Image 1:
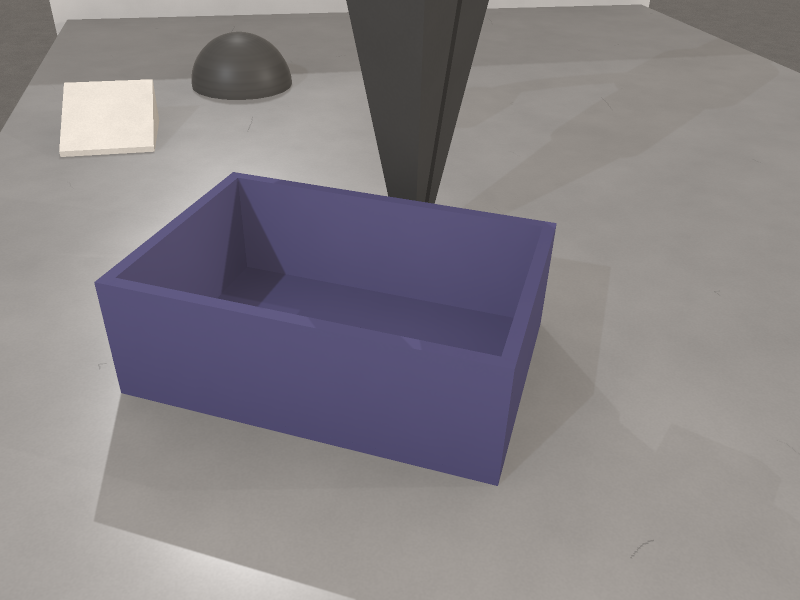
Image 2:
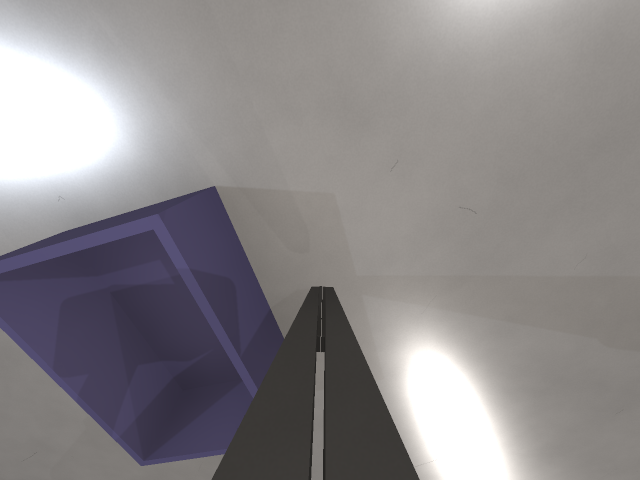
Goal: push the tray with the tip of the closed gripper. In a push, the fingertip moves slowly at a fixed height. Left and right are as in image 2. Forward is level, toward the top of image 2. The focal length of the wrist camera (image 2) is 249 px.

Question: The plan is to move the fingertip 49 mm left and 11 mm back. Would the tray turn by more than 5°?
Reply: No.

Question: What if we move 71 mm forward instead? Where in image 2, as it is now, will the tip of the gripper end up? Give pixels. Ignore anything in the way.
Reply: (322, 129)
